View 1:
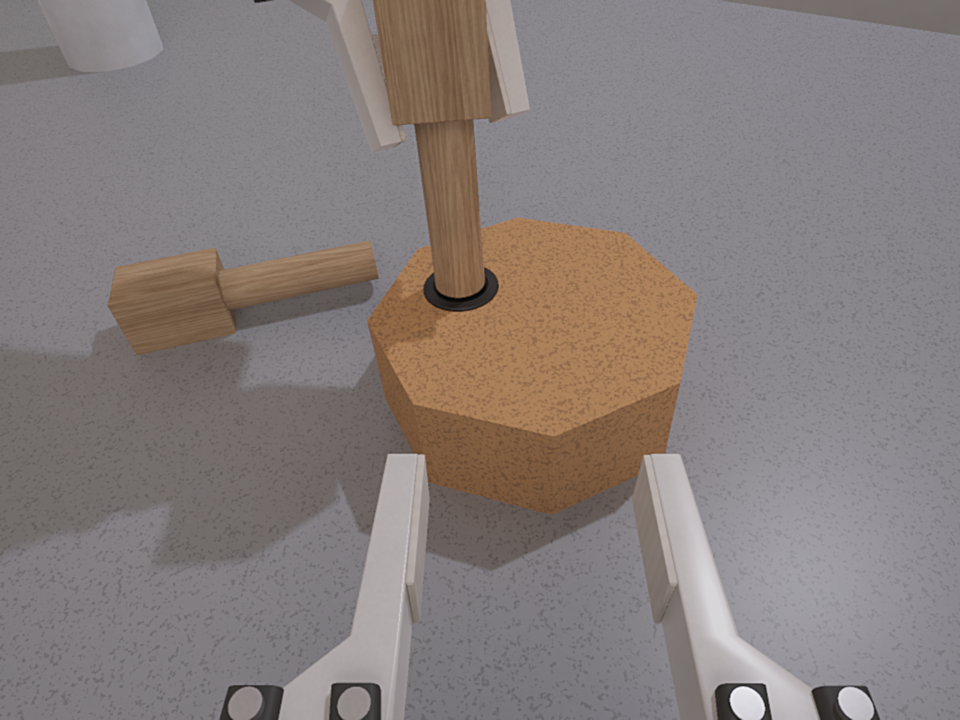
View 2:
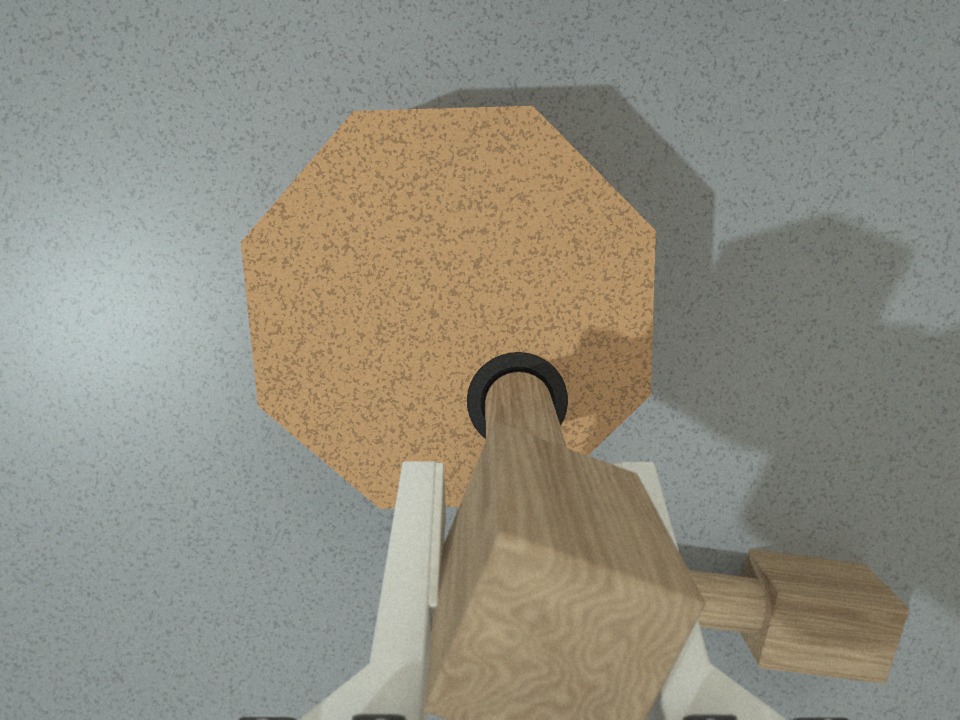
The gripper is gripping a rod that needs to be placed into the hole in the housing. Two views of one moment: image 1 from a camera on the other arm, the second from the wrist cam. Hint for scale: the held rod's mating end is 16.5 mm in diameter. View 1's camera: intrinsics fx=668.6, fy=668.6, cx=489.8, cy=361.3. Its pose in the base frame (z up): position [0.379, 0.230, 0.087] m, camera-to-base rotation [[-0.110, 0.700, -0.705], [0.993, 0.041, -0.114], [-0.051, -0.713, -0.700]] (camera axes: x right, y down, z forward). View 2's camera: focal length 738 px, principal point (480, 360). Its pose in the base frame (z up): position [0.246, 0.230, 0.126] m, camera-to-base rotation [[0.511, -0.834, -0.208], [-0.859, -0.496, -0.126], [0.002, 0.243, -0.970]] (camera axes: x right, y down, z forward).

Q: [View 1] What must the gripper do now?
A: It's lined up and straight, so slide it straight in.
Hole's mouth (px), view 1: (460, 284)
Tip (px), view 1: (460, 281)
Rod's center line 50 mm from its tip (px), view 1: (445, 140)
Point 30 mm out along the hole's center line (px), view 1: (452, 206)
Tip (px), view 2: (518, 404)
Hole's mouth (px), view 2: (517, 402)
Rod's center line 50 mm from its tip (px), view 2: (532, 486)
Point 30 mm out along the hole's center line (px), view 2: (524, 444)
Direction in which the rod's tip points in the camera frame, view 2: [0.00, -0.24, 0.97]
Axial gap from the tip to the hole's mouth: 1 mm
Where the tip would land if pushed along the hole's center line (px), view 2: (518, 402)
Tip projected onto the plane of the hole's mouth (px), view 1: (460, 284)
